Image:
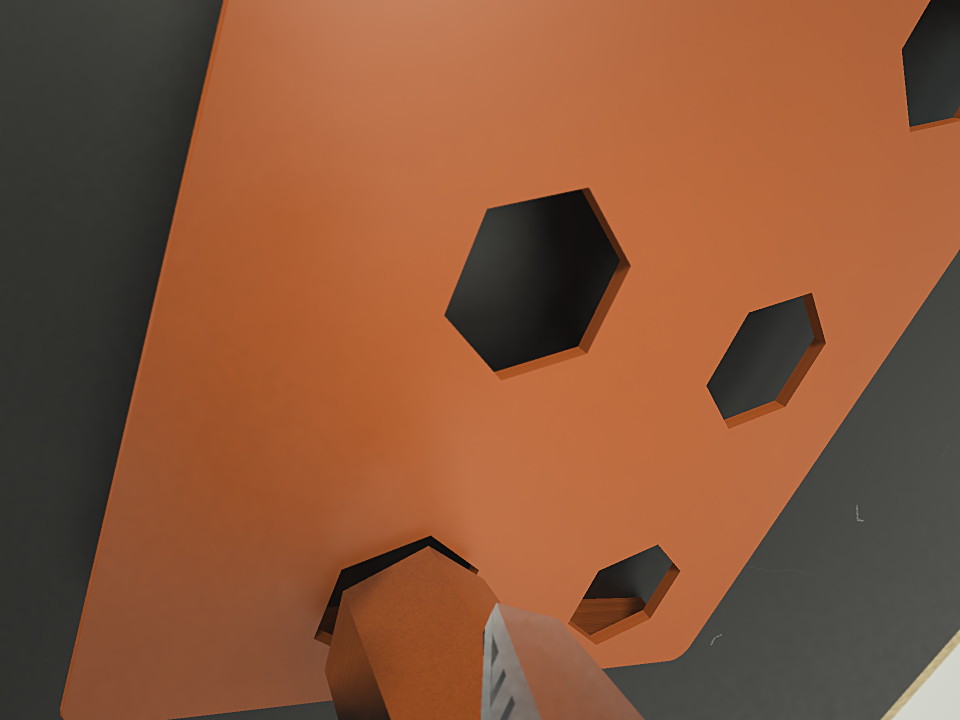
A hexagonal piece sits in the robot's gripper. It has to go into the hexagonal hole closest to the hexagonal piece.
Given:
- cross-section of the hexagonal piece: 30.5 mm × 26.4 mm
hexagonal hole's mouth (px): (400,603)
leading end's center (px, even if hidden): (406,618)
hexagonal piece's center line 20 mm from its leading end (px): (452,712)
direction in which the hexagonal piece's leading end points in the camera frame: [-0.44, -0.30, 0.84]
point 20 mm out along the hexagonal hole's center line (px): (436,706)
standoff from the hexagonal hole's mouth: 3.6 mm
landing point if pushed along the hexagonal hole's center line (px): (400,601)
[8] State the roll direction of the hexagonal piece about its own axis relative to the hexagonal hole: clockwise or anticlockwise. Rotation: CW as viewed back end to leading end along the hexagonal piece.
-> anticlockwise
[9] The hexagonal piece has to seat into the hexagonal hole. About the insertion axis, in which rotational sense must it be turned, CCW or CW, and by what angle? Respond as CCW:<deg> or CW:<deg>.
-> CW:4
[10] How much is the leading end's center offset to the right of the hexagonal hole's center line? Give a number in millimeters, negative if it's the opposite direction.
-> 0.1
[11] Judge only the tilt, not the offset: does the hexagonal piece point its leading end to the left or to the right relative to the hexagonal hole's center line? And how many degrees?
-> left, 5°
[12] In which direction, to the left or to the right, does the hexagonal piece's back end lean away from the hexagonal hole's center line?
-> right
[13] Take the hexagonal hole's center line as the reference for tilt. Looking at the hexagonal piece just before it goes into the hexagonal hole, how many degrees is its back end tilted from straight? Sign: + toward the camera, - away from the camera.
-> +7°
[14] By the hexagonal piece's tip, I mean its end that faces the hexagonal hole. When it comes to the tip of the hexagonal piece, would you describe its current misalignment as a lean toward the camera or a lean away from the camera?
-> Away
